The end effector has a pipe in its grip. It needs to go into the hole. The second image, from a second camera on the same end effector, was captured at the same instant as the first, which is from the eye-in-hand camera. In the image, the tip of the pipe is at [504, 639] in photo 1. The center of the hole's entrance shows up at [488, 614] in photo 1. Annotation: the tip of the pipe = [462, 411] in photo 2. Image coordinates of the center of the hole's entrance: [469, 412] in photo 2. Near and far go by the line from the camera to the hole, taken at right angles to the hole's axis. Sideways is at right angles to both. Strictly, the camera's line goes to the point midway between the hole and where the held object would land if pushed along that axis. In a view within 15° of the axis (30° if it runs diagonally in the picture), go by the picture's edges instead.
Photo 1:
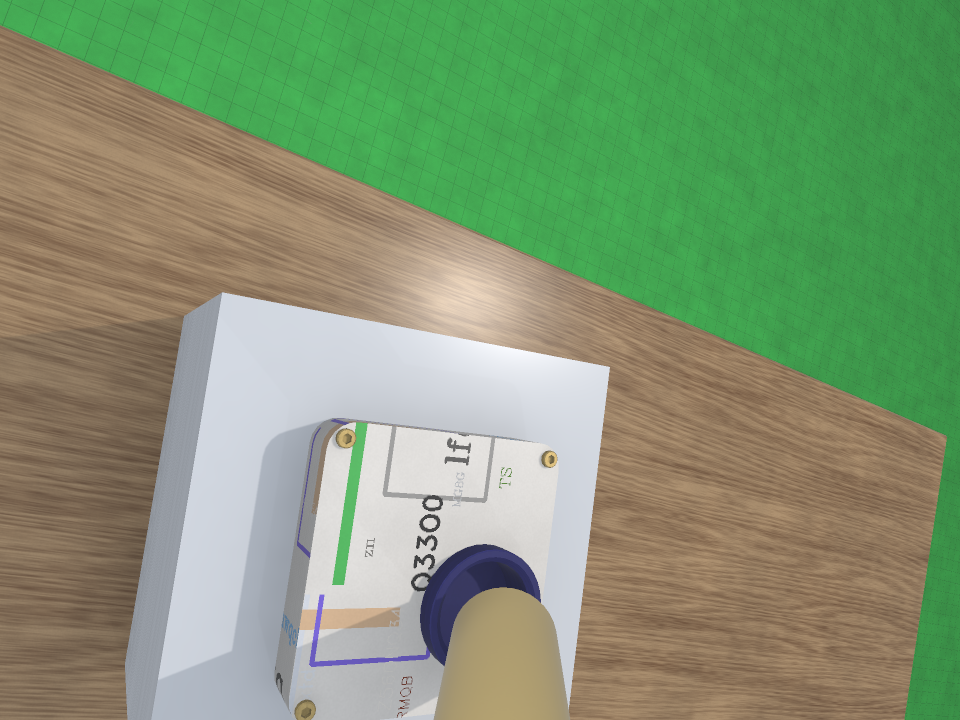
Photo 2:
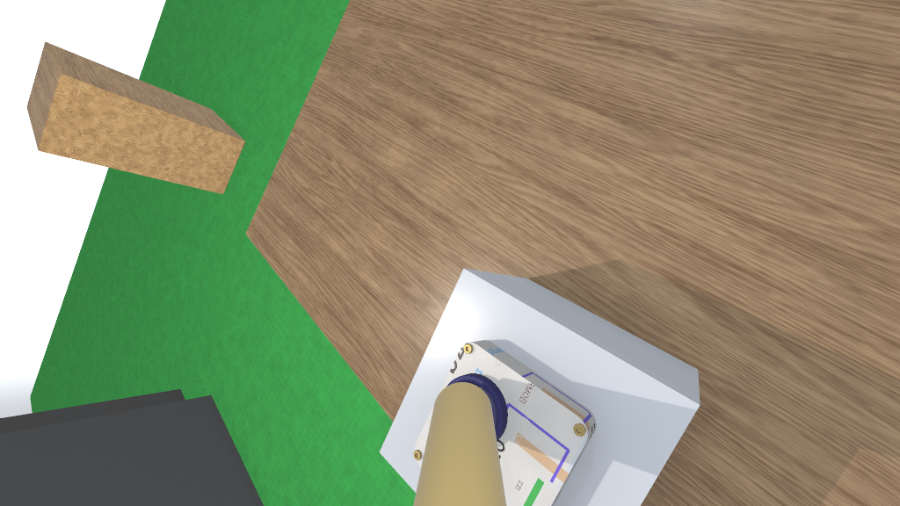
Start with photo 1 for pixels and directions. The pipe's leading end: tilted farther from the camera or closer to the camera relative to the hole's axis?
Farther
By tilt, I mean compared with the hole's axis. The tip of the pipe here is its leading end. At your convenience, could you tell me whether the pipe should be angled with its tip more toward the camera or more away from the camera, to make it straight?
Toward
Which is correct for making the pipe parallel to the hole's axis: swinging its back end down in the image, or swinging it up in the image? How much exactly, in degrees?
Up, 20°
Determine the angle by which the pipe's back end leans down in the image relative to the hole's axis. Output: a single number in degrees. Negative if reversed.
+20
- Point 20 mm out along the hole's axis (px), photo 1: [519, 635]
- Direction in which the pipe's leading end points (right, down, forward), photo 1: [0.05, -0.02, 1.00]
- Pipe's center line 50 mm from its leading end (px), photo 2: [461, 459]
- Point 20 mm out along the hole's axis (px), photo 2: [452, 420]
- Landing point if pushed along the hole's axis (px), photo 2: [472, 406]
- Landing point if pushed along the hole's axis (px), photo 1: [486, 627]
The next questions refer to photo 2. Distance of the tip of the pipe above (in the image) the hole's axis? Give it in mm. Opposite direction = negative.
+2
